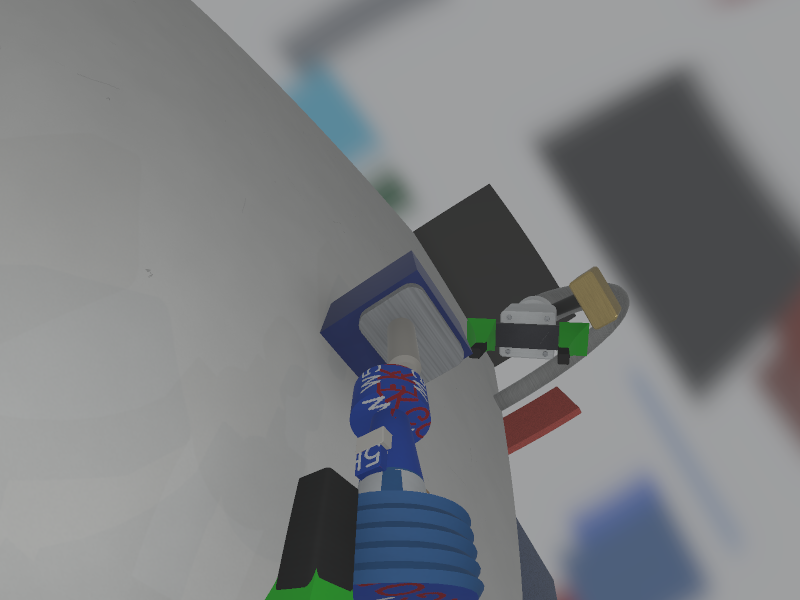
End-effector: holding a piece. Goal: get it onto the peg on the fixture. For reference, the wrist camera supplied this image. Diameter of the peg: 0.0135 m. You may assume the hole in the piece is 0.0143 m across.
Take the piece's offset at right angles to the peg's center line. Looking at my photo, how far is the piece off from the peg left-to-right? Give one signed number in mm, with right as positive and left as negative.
-5 mm
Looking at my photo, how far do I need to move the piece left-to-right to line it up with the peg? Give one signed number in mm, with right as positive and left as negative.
+5 mm
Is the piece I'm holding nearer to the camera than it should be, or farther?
It's nearer than it should be.
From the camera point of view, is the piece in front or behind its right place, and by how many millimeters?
In front, 12 mm
